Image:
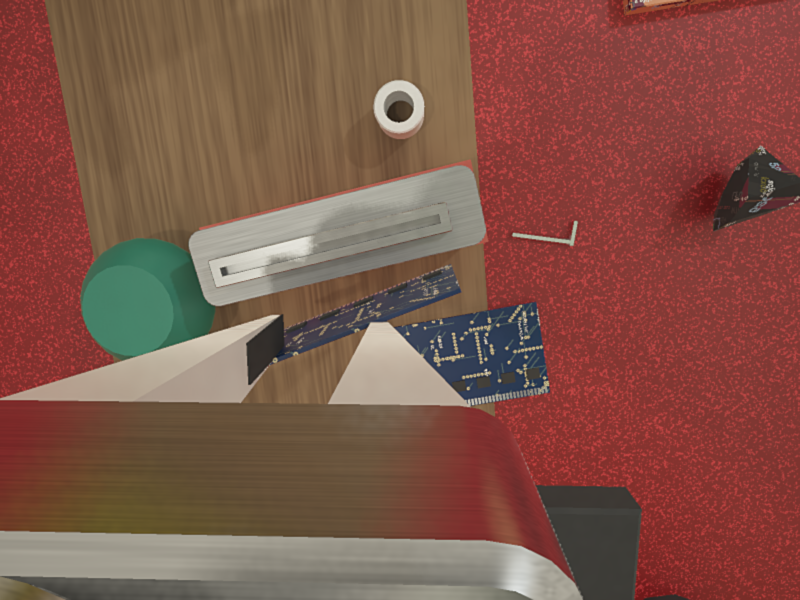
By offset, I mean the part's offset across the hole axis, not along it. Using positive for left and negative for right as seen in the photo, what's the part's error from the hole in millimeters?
-7.8 mm

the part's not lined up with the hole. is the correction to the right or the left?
to the left

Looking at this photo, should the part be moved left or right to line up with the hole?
It should be moved left.

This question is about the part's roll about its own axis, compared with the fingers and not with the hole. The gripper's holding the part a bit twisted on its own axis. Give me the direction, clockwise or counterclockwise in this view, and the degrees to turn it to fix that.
Clockwise, 21.8°

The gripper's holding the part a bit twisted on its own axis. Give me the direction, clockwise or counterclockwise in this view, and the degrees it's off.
Counterclockwise, 21.8°

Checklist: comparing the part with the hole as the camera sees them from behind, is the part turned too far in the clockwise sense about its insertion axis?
No

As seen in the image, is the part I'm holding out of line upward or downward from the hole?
downward
